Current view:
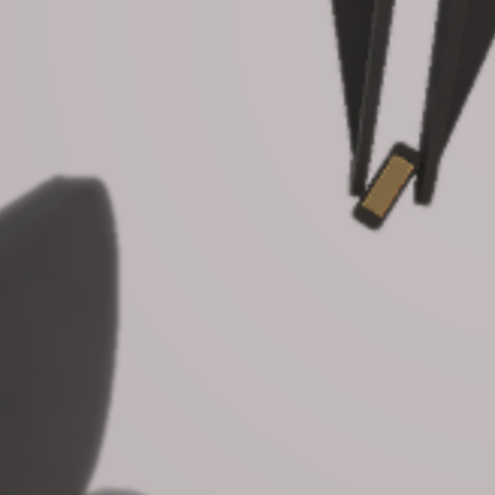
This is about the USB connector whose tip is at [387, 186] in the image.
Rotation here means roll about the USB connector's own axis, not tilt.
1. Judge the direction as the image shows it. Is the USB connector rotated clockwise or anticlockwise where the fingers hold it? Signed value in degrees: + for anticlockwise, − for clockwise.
-24
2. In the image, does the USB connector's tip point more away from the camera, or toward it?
Toward
